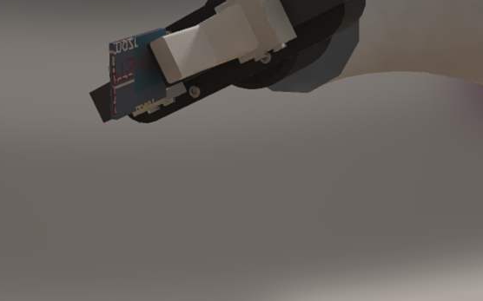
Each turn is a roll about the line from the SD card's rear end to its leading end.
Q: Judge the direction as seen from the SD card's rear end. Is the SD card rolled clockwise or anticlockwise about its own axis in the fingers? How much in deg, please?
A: Anticlockwise, 30°
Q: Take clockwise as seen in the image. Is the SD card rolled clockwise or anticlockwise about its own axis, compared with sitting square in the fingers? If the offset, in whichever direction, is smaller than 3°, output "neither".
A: Clockwise
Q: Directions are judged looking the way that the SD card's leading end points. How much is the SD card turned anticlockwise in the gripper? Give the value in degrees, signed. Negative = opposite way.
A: 30
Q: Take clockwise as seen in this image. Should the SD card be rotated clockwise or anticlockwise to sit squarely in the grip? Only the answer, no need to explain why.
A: Anticlockwise
